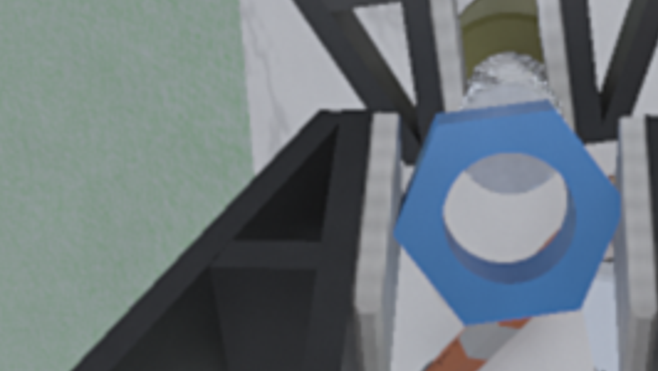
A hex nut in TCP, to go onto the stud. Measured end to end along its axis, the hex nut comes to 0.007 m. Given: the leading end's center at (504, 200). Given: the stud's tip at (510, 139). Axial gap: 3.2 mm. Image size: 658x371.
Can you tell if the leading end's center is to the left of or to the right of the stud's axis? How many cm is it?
0.04 cm left
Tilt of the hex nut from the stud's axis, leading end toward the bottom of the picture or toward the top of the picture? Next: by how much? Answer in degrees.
0 degrees
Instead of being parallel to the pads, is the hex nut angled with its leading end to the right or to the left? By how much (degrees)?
3 degrees left
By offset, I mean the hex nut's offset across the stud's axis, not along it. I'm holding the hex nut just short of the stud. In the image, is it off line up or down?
down
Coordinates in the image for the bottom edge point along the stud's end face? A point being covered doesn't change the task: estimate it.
(510, 195)
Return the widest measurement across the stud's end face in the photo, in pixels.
112
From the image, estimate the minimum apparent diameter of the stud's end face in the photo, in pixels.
111
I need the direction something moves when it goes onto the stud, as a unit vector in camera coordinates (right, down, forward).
[0.00, -0.16, 0.99]
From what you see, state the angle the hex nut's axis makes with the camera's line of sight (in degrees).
10
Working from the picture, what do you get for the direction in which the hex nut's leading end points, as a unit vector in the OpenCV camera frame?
[-0.06, -0.16, 0.99]
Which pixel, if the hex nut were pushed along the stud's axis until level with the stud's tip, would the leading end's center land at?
(504, 193)
